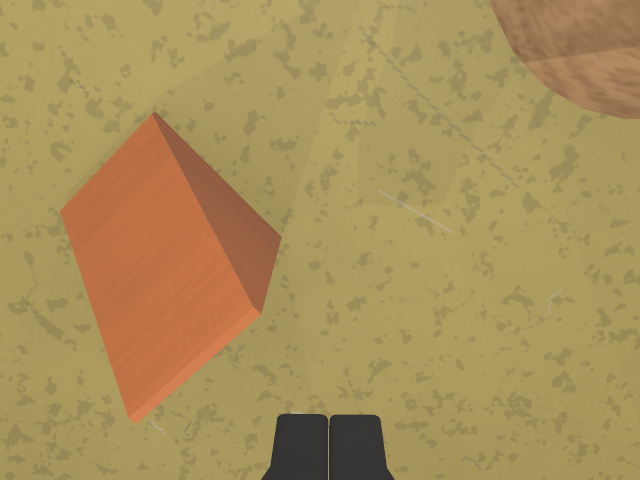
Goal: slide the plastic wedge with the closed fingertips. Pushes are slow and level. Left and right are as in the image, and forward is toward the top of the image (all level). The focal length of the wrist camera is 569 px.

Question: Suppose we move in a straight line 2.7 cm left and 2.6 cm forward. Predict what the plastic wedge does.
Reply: It slides along with almost no turn.
